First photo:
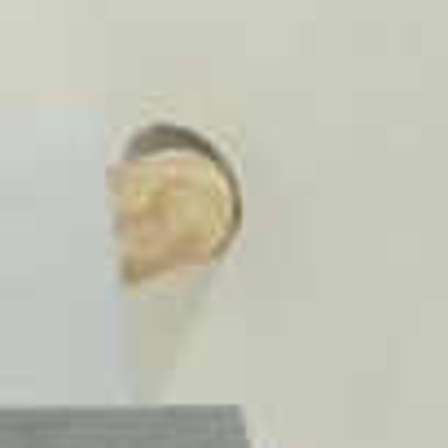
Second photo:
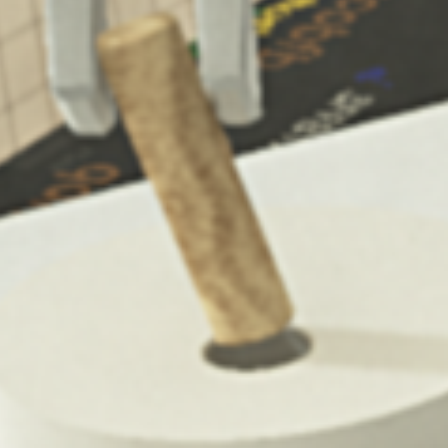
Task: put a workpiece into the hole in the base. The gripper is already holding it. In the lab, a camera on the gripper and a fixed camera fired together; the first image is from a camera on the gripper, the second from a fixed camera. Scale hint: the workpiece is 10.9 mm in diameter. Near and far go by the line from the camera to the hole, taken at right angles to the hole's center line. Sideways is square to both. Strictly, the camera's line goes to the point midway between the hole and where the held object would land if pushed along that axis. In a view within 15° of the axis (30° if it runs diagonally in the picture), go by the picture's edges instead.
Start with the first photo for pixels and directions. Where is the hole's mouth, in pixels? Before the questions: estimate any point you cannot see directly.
(177, 193)
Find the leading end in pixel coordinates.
(184, 204)
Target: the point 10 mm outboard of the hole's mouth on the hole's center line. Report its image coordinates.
(114, 229)
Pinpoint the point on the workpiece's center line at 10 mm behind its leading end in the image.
(136, 220)
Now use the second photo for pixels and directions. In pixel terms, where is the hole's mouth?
(258, 347)
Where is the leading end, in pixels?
(257, 330)
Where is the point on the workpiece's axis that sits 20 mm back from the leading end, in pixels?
(198, 186)
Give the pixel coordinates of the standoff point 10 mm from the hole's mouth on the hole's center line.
(247, 276)
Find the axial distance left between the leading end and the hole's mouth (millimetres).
1.5
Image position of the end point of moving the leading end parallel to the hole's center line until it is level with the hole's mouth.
(259, 341)
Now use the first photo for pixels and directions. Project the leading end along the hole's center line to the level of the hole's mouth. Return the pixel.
(193, 199)
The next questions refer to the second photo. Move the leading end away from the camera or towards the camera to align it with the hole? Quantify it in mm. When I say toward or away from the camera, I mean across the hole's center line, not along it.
1.8 mm towards
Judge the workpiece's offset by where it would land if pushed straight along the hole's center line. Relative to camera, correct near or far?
Near
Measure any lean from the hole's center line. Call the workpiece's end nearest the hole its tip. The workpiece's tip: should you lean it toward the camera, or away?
away
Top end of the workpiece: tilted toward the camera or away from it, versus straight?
Away
